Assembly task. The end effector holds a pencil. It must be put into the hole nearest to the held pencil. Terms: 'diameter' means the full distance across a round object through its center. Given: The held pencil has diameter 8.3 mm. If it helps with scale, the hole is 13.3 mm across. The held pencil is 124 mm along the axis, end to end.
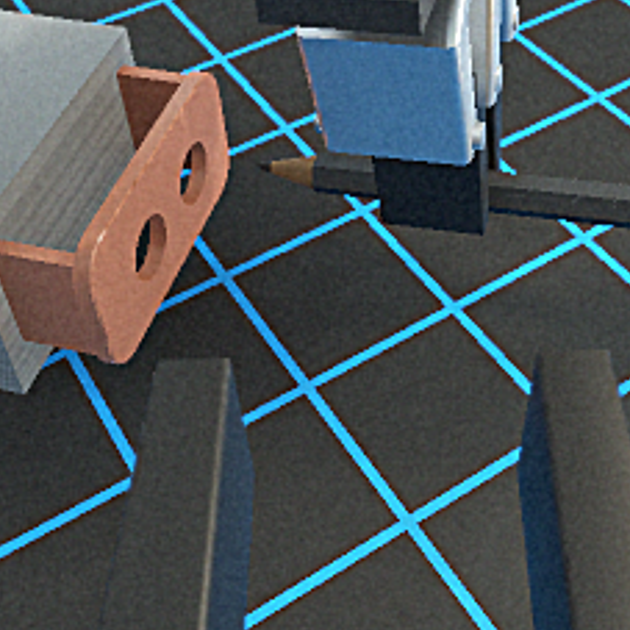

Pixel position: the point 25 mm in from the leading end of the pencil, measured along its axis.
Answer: (375, 178)
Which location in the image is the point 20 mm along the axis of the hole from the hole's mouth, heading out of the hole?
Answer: (286, 189)
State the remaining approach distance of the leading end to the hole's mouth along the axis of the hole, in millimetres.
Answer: 12.4 mm
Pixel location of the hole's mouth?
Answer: (194, 174)
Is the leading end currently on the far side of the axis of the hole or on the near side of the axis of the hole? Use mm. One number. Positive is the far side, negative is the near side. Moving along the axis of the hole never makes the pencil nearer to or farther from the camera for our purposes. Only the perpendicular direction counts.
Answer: 2.2
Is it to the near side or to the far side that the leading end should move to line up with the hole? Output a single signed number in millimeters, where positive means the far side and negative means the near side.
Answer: -2.2
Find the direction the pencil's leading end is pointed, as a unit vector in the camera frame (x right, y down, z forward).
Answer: [-0.97, -0.11, 0.24]
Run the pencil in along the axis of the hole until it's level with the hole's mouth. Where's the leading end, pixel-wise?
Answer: (201, 156)
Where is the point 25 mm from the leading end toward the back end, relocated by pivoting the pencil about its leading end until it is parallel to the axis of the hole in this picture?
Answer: (375, 184)
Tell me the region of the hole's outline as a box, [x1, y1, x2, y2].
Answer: [180, 142, 207, 205]
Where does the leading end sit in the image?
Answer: (257, 165)
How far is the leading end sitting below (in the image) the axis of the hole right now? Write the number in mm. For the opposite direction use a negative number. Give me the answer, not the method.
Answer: -3.8
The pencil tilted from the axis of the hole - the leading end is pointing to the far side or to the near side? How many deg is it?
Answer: 2° to the far side
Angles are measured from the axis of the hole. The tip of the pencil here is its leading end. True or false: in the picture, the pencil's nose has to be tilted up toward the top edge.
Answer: True
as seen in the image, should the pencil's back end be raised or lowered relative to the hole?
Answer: it should be lowered.
